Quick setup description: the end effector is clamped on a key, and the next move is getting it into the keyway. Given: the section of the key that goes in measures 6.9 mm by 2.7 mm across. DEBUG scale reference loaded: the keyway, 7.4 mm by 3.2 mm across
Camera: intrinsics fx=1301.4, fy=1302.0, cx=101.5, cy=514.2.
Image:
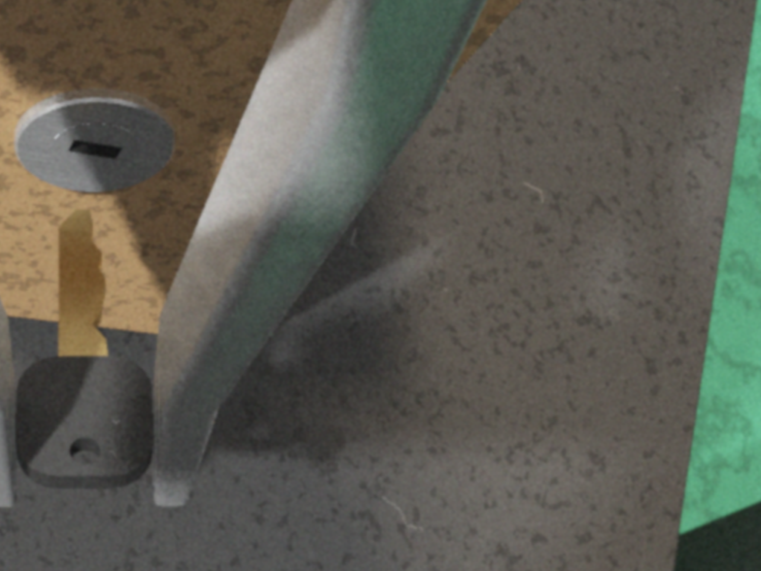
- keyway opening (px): [95, 149]
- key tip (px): [82, 215]
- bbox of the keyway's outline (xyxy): [67, 139, 122, 159]
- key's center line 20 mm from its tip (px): [83, 331]
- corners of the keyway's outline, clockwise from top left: [73, 139], [122, 147], [115, 159], [67, 151]
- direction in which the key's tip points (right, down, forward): [-0.01, -0.90, 0.43]
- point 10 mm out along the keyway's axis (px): [96, 209]
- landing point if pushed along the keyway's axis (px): [81, 156]
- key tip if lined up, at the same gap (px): [96, 208]
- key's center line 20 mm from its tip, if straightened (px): [85, 341]
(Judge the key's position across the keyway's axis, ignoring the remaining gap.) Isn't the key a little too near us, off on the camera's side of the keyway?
No
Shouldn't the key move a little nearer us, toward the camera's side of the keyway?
Yes
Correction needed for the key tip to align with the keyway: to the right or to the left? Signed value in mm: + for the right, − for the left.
+2.0
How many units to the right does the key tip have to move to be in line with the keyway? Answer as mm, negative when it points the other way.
+2.0
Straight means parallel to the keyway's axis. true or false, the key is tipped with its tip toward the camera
false
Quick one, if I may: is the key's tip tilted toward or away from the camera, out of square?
Away
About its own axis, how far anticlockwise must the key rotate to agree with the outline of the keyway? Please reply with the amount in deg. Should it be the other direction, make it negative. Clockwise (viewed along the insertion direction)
-16.7
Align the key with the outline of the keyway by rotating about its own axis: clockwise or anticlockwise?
clockwise
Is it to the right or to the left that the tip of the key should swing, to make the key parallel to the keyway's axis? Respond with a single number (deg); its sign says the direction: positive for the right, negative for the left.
-0.4
